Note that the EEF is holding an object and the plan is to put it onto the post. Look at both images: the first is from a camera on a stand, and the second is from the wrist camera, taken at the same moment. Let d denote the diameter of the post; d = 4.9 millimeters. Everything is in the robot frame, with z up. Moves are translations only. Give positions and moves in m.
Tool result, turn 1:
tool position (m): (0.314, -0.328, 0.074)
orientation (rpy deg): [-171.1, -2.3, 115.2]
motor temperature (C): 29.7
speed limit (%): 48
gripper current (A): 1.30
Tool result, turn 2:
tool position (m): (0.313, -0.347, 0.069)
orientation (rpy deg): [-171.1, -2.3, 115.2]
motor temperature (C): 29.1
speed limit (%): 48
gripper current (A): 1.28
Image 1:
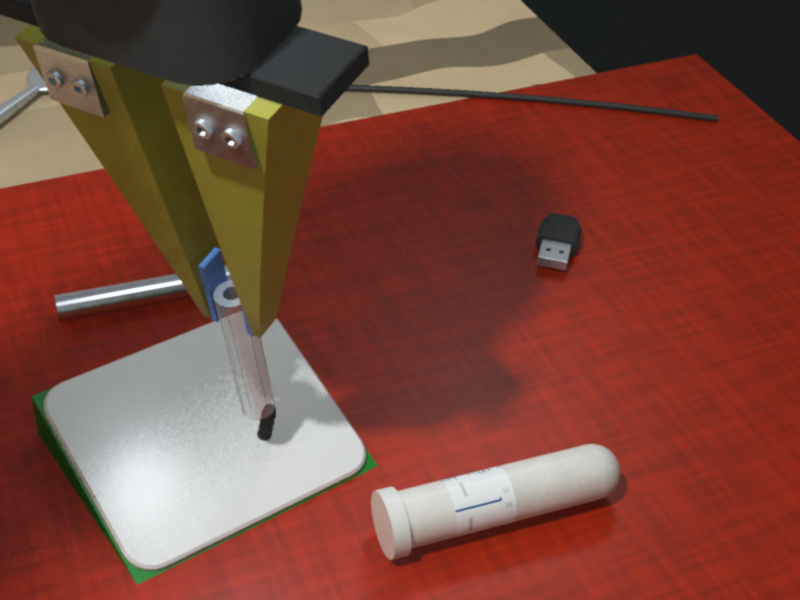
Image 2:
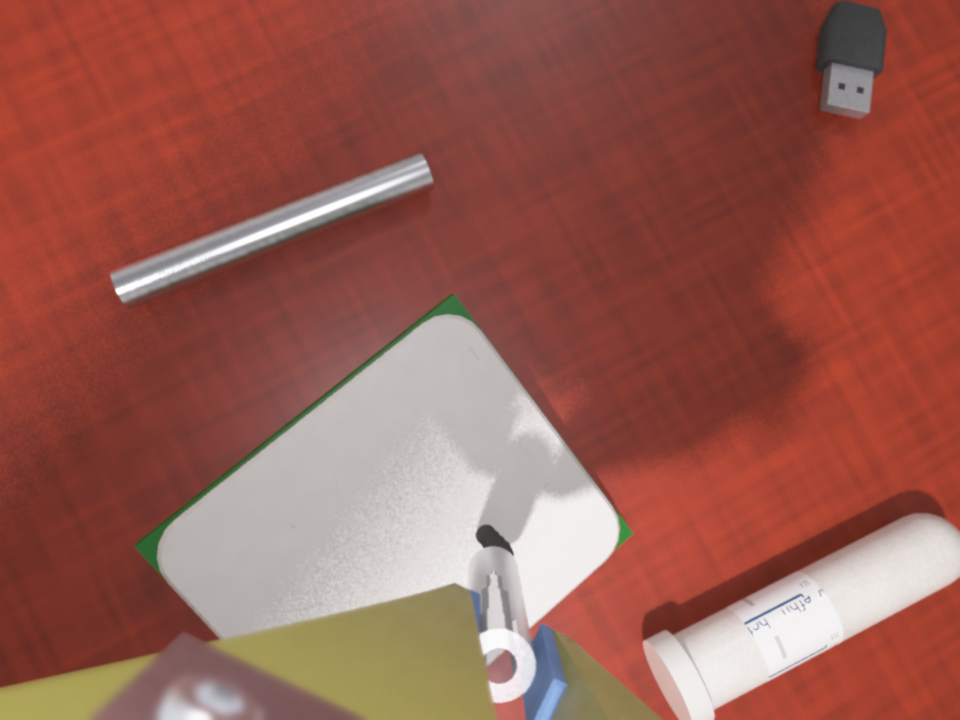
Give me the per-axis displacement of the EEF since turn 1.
(-0.001, -0.019, -0.005)
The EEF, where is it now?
(0.313, -0.347, 0.069)
